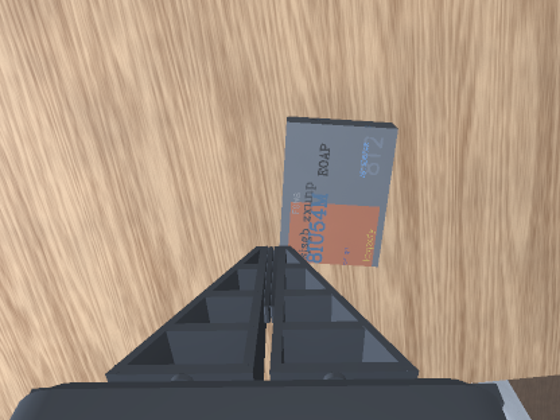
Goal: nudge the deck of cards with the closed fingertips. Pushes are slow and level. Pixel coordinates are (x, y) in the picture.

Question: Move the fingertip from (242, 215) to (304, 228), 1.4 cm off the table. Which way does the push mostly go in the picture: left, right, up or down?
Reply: right

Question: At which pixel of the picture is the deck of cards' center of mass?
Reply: (333, 193)

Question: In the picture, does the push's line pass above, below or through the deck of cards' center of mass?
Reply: Below it

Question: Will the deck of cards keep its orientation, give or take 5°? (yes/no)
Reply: no
